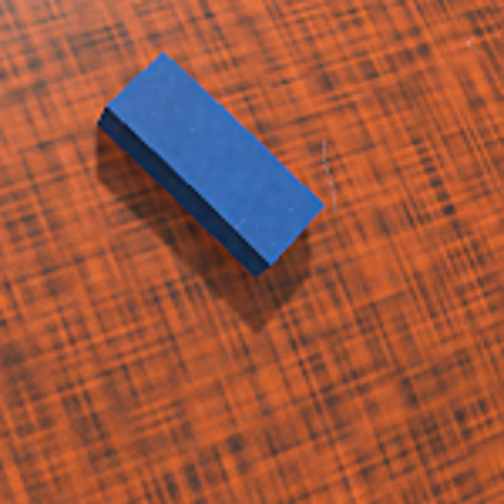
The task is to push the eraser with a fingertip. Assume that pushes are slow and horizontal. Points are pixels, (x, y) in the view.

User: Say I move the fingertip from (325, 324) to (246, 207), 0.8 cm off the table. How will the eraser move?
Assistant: It slides along with almost no turn.
